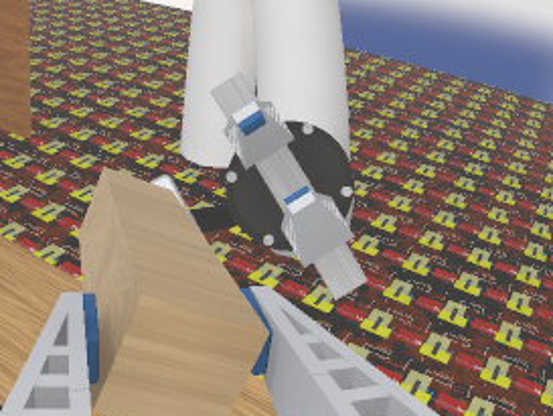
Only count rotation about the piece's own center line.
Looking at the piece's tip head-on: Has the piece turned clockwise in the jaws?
No

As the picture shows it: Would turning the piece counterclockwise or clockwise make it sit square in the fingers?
Counterclockwise

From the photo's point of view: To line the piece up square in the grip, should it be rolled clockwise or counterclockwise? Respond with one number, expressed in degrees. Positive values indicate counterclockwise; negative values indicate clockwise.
20
